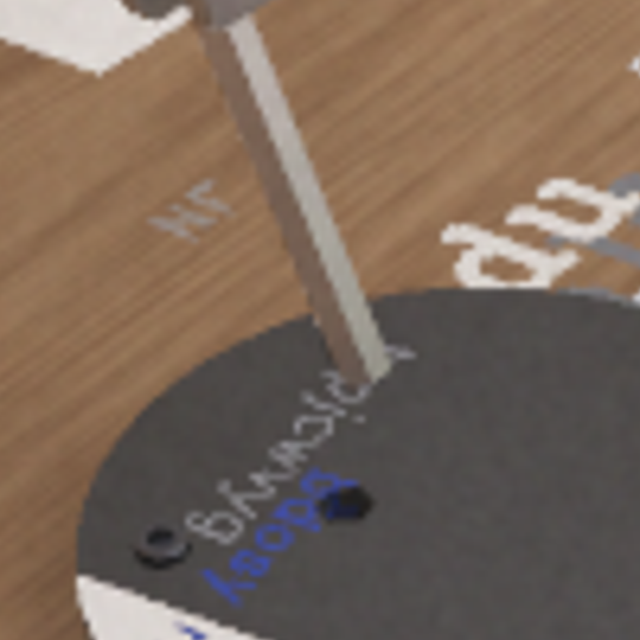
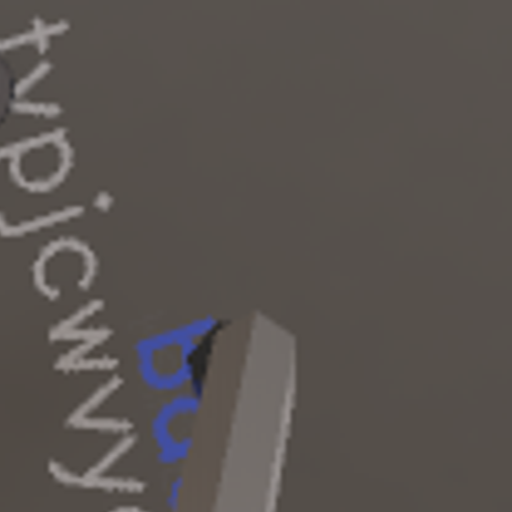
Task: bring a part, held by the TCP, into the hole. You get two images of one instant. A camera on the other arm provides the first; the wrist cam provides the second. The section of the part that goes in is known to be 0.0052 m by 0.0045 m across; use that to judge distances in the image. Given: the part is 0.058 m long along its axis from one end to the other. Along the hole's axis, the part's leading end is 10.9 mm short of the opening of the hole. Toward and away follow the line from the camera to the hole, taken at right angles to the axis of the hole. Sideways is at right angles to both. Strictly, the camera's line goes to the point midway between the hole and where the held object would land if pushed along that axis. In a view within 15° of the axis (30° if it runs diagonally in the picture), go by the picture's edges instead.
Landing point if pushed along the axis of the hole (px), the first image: [373, 470]
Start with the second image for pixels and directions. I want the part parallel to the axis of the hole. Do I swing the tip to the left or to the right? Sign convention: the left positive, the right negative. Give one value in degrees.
20
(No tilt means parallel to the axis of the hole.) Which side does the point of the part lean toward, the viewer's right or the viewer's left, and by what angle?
The viewer's right, 20°
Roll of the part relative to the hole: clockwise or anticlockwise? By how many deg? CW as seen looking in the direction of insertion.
Clockwise, 14 degrees
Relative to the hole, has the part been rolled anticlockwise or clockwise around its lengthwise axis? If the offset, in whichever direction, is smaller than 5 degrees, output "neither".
Clockwise
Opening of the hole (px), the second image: [229, 365]
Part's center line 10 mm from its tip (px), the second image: [237, 448]
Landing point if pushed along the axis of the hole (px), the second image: [207, 277]
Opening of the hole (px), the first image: [345, 505]
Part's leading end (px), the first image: [367, 376]
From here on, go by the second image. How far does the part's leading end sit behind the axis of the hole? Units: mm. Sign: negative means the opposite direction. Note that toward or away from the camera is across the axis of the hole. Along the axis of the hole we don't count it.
-5
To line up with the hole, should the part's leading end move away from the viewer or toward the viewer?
Away
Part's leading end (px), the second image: [256, 355]
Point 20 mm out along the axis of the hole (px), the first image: [331, 326]
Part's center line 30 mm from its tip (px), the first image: [242, 71]
